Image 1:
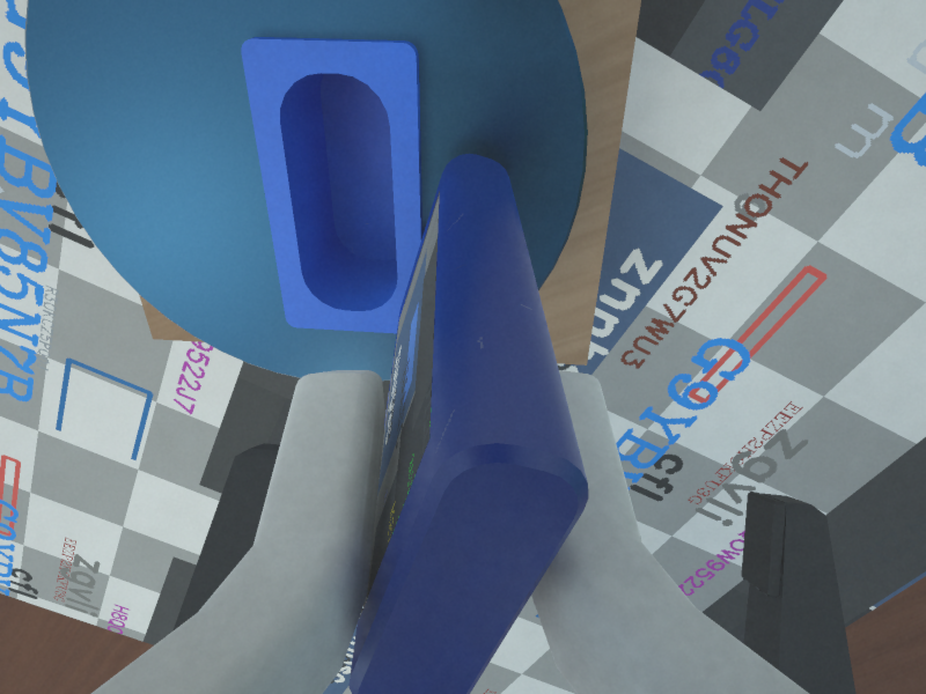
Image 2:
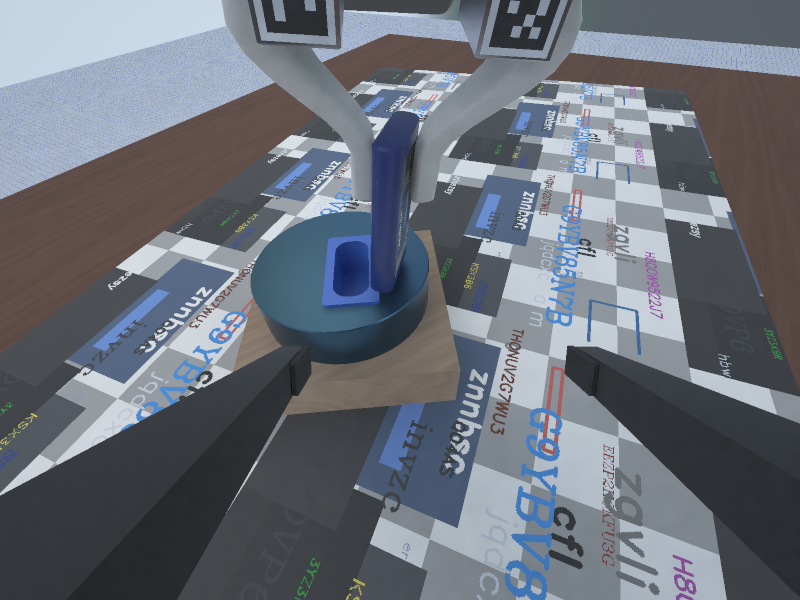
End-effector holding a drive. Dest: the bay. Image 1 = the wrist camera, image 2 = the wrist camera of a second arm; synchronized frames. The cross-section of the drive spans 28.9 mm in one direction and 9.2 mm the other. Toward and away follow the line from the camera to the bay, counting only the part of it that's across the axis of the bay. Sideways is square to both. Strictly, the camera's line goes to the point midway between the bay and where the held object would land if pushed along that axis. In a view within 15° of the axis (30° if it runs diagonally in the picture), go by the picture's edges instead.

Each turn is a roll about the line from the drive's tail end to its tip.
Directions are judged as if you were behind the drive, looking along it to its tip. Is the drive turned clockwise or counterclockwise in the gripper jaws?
clockwise
